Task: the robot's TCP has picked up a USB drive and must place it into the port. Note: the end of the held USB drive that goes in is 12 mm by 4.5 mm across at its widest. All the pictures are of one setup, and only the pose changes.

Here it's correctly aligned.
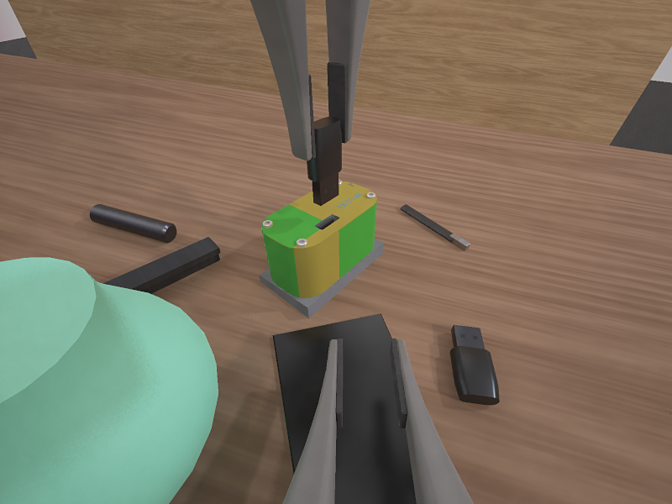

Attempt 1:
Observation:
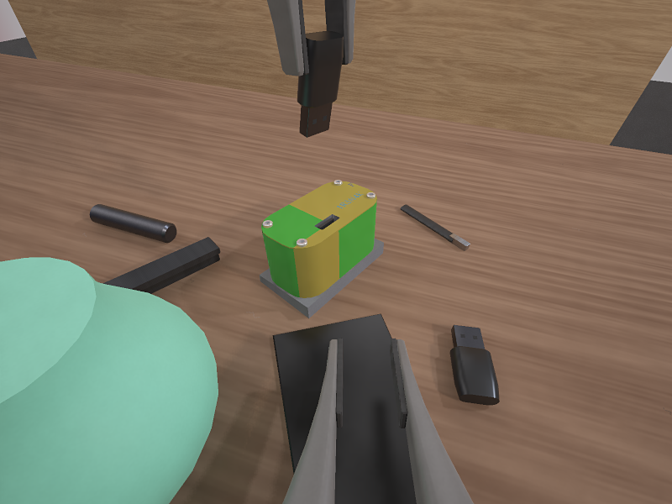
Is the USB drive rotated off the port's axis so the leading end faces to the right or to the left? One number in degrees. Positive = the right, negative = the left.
-9

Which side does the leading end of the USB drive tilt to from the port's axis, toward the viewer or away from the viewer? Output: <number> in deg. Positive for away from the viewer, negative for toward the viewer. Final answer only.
+8

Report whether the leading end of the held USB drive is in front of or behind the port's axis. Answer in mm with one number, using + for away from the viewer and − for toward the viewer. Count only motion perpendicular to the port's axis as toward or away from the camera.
+4.0
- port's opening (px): [327, 221]
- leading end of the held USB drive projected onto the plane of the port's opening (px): [319, 217]
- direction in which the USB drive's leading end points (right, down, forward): [-0.14, 0.67, 0.73]

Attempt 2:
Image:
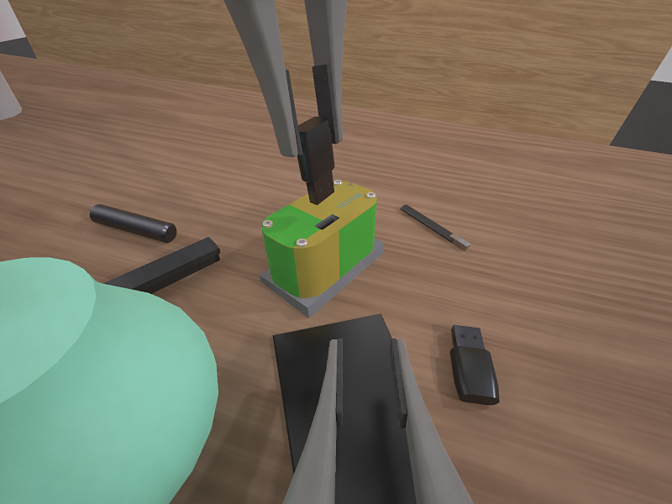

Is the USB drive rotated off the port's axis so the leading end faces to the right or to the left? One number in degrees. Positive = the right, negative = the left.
+5

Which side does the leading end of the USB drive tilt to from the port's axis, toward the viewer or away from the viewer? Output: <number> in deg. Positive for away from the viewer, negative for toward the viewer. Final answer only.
+3

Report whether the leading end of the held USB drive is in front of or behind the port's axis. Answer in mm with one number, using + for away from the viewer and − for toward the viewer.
+1.6
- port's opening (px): [327, 221]
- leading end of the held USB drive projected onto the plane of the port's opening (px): [323, 220]
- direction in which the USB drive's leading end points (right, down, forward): [0.10, 0.73, 0.68]

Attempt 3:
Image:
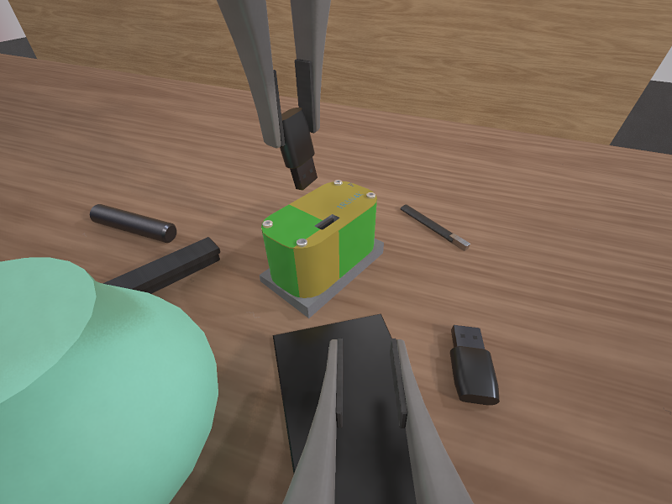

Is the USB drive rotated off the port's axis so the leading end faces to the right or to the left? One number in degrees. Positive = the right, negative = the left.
+9

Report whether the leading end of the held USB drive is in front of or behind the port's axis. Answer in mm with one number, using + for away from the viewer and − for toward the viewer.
+17.1
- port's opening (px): [327, 221]
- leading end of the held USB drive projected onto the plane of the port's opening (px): [308, 203]
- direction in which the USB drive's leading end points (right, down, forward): [0.18, 0.75, 0.64]

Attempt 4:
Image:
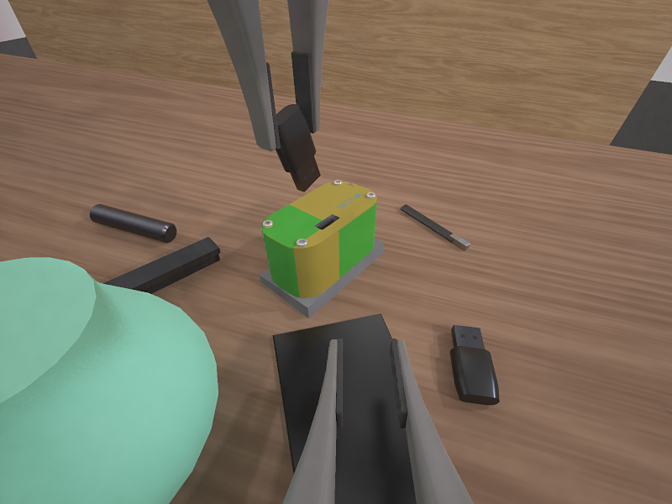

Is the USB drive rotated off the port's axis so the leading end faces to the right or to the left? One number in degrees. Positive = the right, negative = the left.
+13

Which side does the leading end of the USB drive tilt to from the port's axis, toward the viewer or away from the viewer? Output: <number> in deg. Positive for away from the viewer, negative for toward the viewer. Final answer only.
+11

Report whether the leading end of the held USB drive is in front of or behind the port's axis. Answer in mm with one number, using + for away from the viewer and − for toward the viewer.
+7.7
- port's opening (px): [327, 221]
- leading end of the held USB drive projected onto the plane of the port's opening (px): [311, 213]
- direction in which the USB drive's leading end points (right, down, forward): [0.23, 0.60, 0.76]

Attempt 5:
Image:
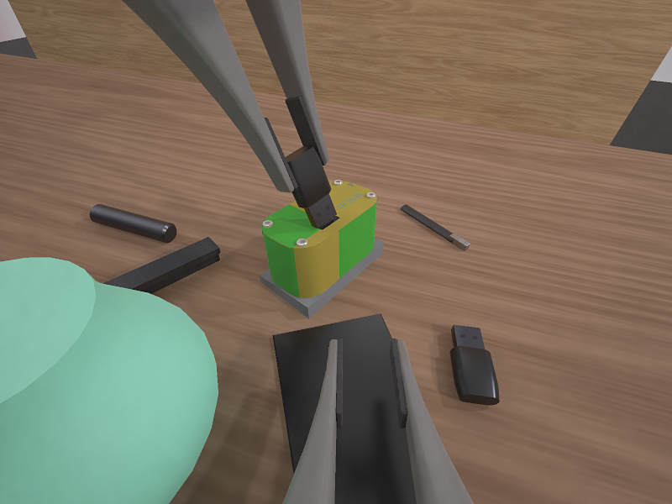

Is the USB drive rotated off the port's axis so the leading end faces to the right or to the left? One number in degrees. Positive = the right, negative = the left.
+17

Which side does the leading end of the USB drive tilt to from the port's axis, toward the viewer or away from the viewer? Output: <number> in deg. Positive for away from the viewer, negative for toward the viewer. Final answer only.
-3

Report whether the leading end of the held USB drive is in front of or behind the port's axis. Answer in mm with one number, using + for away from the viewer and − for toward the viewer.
-1.4
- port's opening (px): [327, 221]
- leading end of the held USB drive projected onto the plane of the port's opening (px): [324, 223]
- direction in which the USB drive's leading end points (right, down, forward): [0.32, 0.75, 0.58]

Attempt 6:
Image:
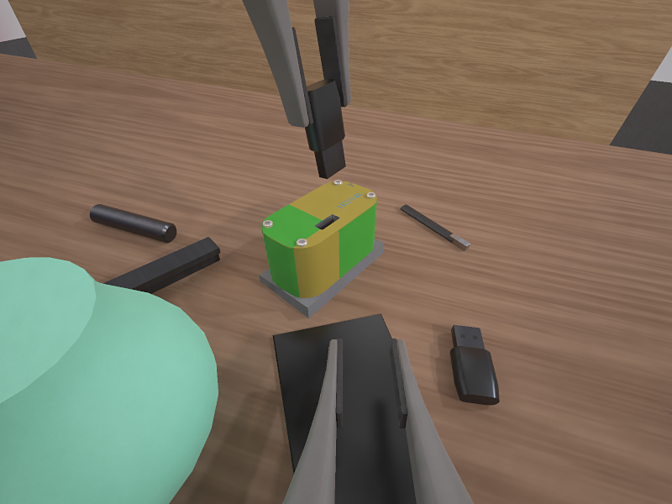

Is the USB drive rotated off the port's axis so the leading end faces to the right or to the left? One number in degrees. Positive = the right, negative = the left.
+8

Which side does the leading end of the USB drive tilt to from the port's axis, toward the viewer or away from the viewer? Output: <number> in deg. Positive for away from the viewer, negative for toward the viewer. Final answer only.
-1

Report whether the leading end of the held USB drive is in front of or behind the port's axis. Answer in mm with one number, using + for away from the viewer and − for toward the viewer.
-1.6
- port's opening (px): [327, 221]
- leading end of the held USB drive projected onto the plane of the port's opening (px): [334, 223]
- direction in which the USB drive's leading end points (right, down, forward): [0.16, 0.77, 0.62]

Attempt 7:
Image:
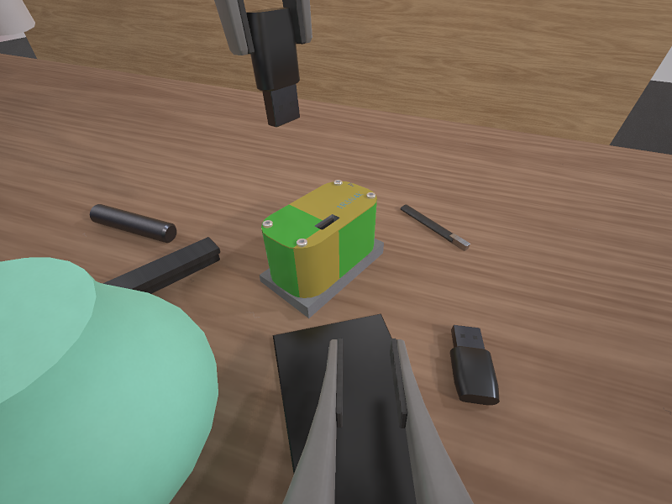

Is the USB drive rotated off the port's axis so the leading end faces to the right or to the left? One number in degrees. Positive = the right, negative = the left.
+2

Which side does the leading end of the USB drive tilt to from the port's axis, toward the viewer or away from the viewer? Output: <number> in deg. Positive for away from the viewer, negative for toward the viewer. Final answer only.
0

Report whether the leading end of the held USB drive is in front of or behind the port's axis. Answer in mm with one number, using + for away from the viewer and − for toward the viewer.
-2.2
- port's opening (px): [327, 221]
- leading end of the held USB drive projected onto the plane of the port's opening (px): [296, 226]
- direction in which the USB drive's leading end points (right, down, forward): [0.05, 0.77, 0.64]
